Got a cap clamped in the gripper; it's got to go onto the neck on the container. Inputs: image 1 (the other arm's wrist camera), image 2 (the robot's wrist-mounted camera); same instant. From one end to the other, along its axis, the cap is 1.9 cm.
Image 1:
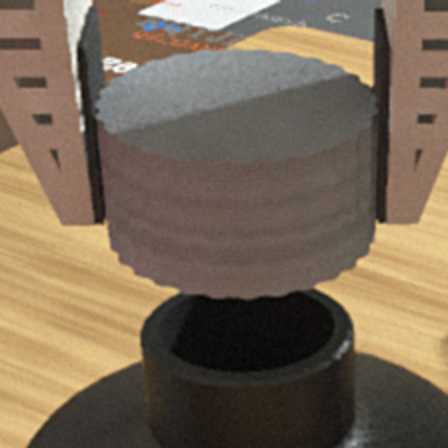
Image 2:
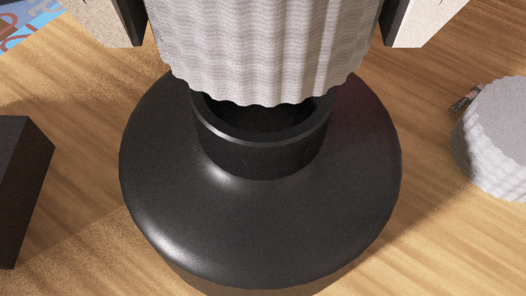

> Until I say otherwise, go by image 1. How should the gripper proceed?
It's lined up and straight, so push it straight on.
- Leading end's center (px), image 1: (243, 230)
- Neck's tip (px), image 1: (247, 326)
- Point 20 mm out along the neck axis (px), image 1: (240, 202)
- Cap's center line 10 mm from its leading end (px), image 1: (240, 165)
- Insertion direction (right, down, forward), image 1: [-0.01, 0.81, 0.59]
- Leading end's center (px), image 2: (263, 22)
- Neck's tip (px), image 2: (262, 81)
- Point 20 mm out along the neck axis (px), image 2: (264, 2)
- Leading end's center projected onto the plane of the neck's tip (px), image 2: (261, 81)
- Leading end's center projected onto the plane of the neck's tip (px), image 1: (248, 326)
